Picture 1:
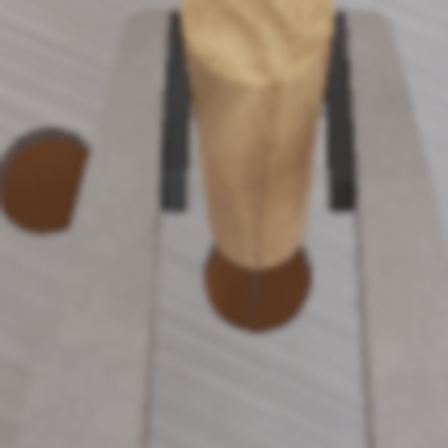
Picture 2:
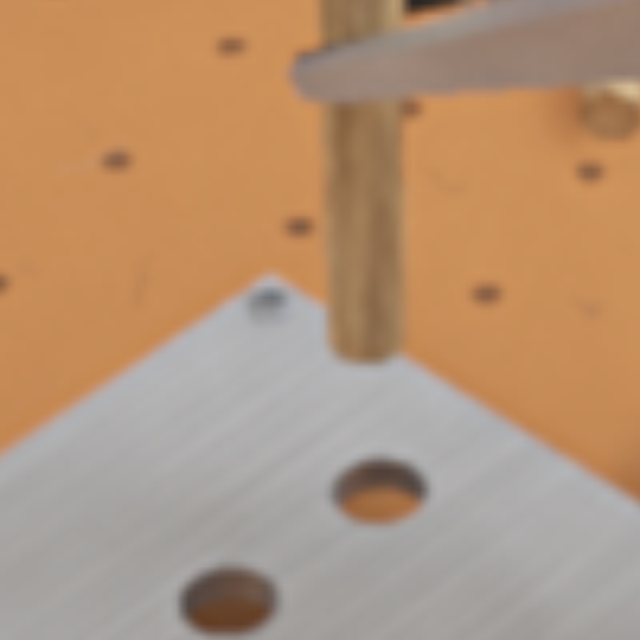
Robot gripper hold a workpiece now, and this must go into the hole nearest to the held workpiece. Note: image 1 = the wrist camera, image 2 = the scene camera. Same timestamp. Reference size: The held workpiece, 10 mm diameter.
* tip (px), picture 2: (367, 339)
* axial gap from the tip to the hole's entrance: 26 mm
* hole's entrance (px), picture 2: (379, 491)
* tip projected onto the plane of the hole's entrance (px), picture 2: (370, 488)
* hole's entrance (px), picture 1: (257, 275)

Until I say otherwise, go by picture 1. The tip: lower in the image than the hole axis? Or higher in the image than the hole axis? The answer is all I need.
higher

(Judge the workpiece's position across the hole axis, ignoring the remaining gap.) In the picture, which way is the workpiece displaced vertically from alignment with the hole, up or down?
Up
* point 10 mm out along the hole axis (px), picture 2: (378, 435)
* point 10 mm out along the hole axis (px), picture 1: (257, 259)
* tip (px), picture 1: (258, 216)

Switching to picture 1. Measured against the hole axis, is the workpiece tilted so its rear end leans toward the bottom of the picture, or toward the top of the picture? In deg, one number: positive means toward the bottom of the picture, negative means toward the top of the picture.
0
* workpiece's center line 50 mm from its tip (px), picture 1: (257, 80)
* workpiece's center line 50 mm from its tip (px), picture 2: (360, 31)
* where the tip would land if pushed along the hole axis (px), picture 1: (258, 264)
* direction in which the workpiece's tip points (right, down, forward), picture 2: [-0.11, 0.79, 0.60]

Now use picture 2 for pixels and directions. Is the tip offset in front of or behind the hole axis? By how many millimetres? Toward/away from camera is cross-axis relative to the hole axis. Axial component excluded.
behind, 1 mm
